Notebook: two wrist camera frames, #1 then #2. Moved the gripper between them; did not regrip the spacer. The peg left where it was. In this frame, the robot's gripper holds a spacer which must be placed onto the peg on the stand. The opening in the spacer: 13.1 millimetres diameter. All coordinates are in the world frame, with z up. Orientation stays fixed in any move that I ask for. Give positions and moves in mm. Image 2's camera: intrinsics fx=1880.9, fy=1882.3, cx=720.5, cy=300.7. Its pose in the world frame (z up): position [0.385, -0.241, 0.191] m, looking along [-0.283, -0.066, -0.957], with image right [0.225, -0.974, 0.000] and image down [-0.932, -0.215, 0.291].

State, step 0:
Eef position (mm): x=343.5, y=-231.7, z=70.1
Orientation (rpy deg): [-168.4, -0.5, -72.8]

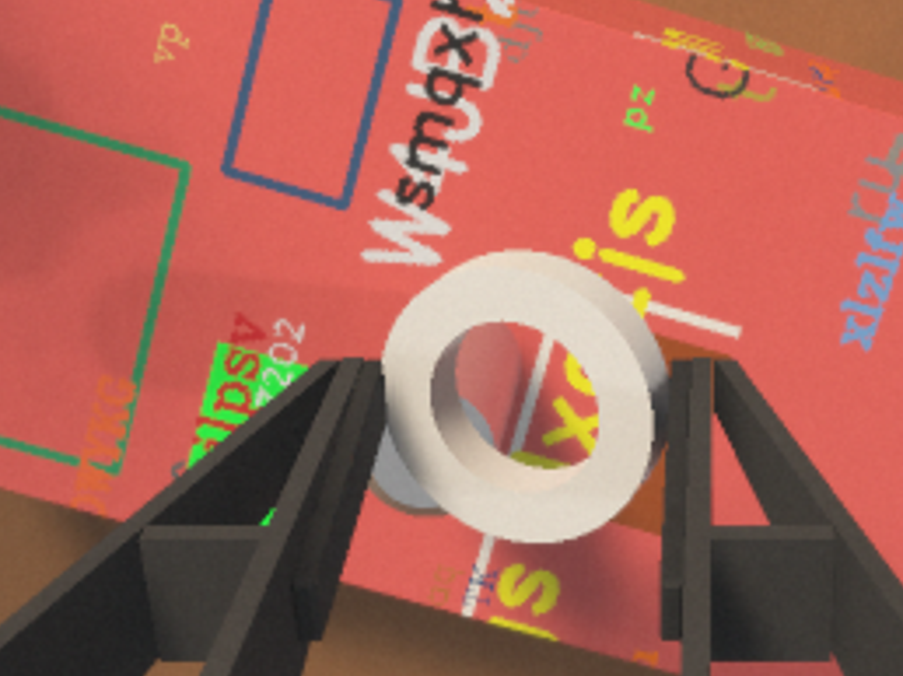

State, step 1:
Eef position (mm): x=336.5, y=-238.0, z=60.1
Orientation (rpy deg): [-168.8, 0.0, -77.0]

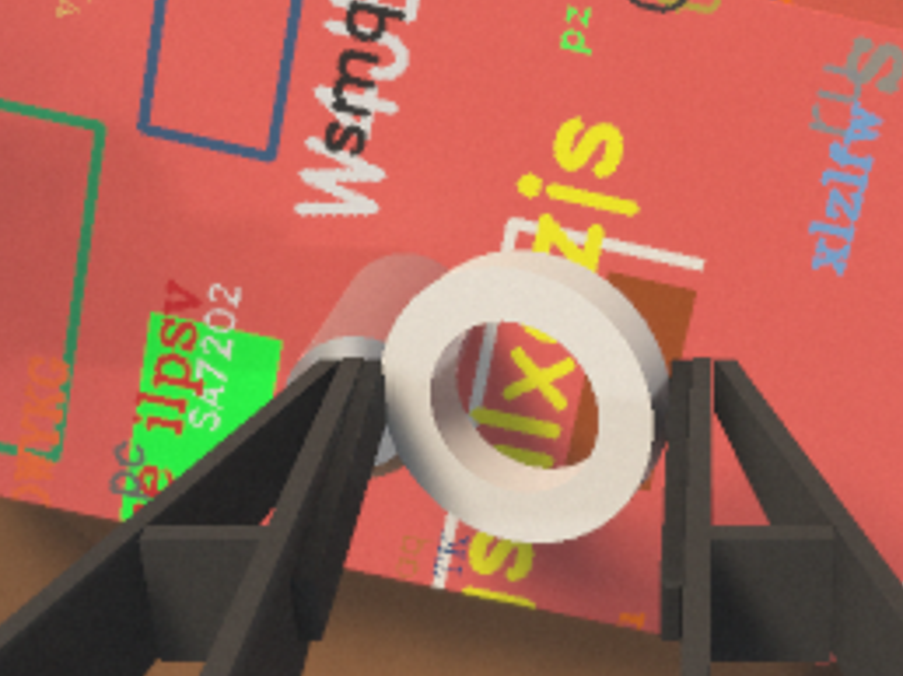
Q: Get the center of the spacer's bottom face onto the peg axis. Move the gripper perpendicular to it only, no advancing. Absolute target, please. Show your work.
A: Now at x=336.5, y=-238.0, z=60.1
Move by x=-8.5, y=13.6, z=0.0
x: 336.5 - 8.5 = 328.0
y: -238.0 + 13.6 = -224.4
z: 60.1 + 0.0 = 60.1
Final answer: x=328.0, y=-224.4, z=60.1
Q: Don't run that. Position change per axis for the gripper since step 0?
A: x=-7.0, y=-6.3, z=-10.0
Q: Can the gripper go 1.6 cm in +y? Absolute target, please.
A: x=336.5, y=-222.0, z=60.1
